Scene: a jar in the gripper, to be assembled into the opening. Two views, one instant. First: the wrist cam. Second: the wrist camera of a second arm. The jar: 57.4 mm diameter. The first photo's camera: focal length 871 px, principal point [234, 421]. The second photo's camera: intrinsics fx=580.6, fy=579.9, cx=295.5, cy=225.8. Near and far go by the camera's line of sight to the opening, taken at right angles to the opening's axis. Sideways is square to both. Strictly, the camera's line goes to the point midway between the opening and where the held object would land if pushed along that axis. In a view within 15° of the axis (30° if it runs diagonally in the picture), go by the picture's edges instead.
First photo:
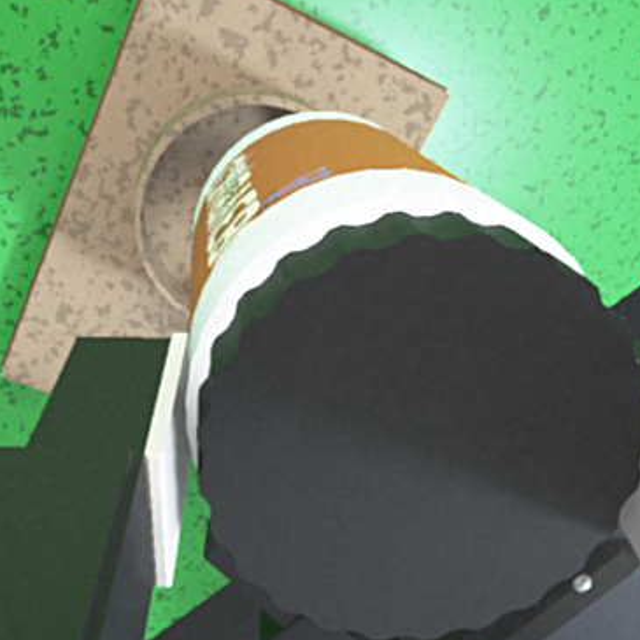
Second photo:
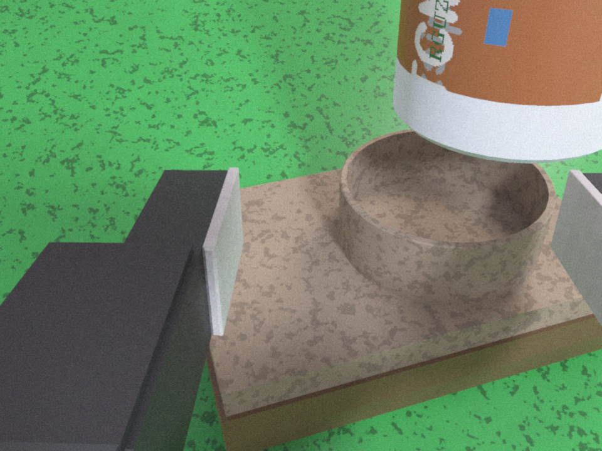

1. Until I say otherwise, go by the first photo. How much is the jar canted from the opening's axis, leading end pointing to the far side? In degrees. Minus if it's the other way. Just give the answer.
3

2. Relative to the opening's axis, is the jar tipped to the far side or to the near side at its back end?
near side
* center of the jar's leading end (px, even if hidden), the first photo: [314, 239]

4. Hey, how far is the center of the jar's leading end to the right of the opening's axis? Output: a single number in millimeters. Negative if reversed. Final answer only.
12.3

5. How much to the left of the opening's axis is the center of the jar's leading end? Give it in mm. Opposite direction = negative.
-12.3
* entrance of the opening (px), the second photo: [444, 179]
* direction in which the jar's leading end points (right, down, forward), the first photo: [-0.03, -0.42, 0.90]
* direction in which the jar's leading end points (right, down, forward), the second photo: [0.02, 0.81, 0.59]
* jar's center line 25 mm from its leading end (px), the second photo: [522, 15]
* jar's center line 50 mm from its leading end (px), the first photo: [346, 303]
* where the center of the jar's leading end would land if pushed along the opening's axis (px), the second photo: [484, 192]
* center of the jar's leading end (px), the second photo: [502, 112]
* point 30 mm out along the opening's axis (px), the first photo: [264, 255]
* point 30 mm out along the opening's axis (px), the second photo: [459, 86]
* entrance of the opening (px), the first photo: [253, 223]
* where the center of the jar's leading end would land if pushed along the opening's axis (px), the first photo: [300, 212]

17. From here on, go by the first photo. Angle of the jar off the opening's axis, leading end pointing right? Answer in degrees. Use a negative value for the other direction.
1
